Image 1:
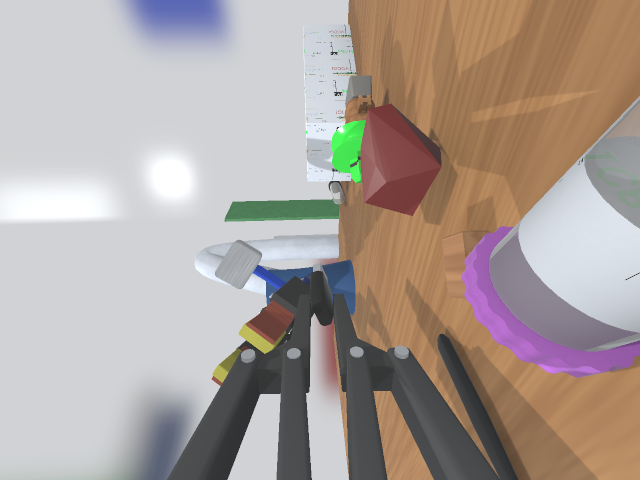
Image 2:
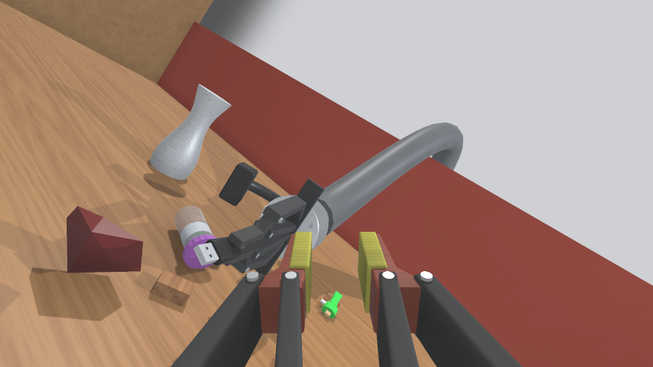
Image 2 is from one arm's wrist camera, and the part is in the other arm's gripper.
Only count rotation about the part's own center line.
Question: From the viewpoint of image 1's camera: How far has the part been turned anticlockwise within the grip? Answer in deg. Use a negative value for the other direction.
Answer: 21
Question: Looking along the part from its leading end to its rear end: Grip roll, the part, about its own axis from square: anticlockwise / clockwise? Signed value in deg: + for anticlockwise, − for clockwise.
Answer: -21
